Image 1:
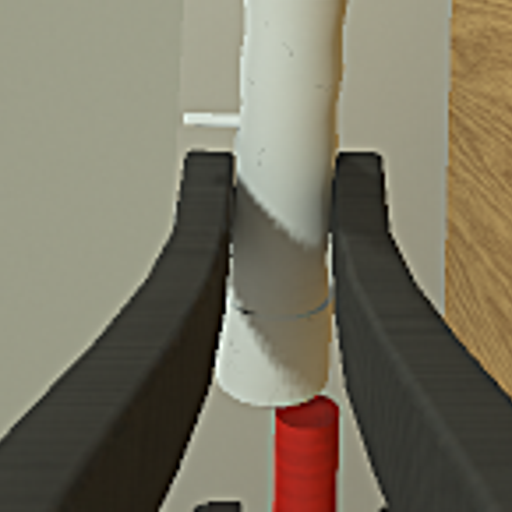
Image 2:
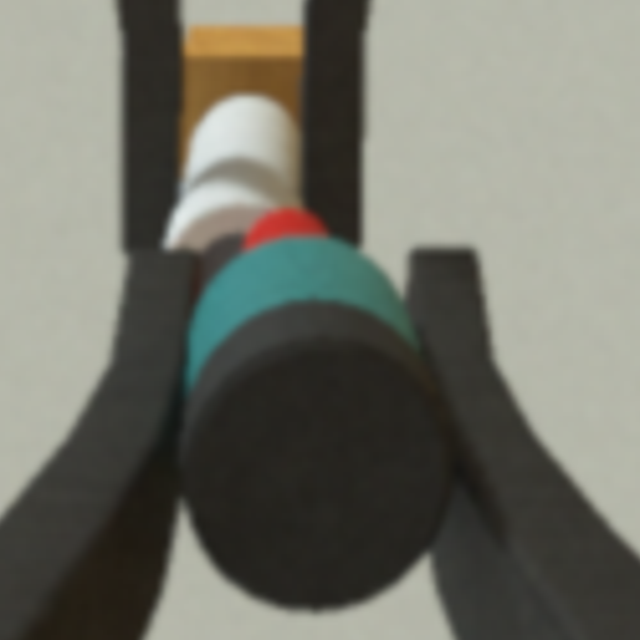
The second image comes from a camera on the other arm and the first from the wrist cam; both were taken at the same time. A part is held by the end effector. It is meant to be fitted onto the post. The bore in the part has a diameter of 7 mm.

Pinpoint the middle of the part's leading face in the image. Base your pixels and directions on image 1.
(272, 376)
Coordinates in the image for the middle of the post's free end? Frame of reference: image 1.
(307, 411)
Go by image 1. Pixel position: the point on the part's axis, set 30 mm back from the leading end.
(289, 94)
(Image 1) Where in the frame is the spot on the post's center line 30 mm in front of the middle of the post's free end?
(315, 123)
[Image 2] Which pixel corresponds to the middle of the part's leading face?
(237, 278)
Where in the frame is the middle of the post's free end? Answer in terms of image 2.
(287, 252)
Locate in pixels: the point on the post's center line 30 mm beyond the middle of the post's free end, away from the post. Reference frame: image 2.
(275, 170)
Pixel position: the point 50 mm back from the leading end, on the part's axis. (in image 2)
(248, 133)
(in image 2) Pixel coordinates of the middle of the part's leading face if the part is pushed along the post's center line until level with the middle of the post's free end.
(238, 286)
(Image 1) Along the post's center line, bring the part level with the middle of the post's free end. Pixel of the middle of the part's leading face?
(271, 397)
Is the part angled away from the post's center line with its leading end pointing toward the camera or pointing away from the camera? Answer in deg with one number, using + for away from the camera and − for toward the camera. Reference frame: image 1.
2
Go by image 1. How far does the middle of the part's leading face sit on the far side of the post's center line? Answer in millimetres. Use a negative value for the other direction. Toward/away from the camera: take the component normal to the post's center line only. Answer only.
2.4
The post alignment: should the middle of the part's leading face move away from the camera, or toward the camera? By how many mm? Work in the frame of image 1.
Toward, 2.4 mm
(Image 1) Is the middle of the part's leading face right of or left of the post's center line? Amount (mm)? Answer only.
Left, 3.6 mm
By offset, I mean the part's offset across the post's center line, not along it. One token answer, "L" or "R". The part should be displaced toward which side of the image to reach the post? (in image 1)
R
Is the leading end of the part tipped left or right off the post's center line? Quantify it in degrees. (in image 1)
Left, 2°
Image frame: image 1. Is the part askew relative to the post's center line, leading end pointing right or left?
Left
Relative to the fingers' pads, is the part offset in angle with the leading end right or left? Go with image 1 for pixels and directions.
Left
